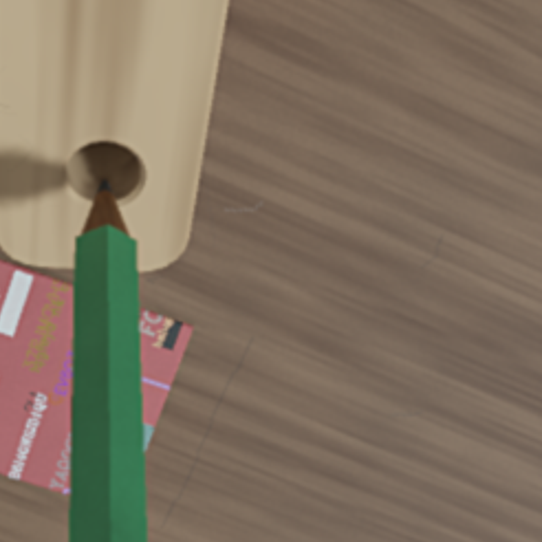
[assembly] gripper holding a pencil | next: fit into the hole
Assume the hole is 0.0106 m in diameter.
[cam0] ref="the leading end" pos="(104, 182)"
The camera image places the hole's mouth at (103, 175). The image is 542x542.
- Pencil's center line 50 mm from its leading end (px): (106, 464)
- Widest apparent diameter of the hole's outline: 76 px
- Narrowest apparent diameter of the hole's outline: 61 px
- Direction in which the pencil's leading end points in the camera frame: [-0.01, -0.76, 0.65]
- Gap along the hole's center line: 1.6 mm
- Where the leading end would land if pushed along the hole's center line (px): (104, 175)
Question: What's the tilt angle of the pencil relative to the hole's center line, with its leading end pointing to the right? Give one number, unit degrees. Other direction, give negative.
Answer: 0
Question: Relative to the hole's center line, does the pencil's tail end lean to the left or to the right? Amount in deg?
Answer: 0 deg
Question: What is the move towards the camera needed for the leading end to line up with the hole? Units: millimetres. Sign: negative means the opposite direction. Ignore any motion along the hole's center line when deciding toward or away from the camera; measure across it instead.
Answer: -0.1
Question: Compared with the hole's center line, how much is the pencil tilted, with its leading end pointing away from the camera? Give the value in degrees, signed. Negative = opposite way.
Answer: 0
